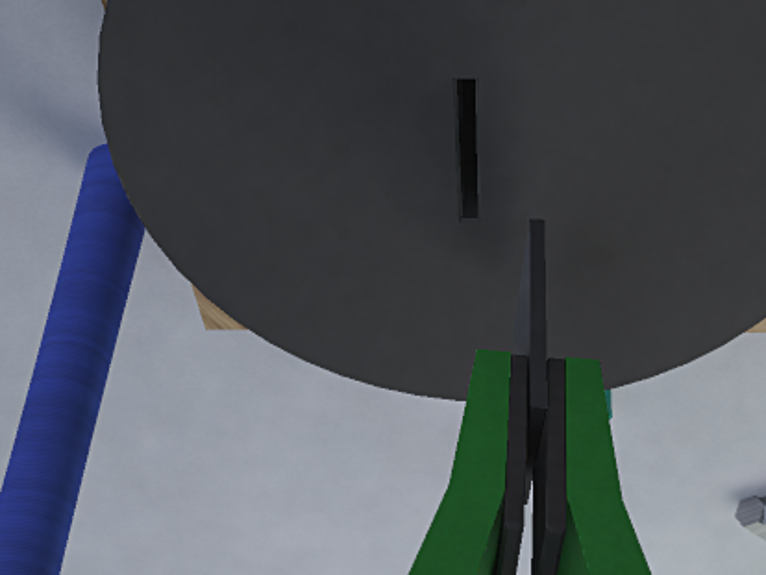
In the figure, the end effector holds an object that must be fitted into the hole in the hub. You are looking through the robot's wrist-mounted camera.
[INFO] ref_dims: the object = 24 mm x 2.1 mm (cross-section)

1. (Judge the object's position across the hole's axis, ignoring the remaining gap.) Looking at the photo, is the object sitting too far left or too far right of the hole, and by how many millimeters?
Too far right, 8.9 mm
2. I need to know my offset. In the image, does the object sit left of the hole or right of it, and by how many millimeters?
Right of it, 8.9 mm
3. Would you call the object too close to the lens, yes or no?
No
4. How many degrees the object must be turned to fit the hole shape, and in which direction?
4.8° counterclockwise
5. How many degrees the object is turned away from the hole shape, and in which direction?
4.8° clockwise
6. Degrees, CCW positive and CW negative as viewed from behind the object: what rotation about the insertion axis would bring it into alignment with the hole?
4.8°
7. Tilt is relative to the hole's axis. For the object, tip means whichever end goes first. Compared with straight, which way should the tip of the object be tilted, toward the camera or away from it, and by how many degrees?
Away from the camera, 2.8°
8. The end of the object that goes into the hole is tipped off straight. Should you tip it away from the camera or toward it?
away
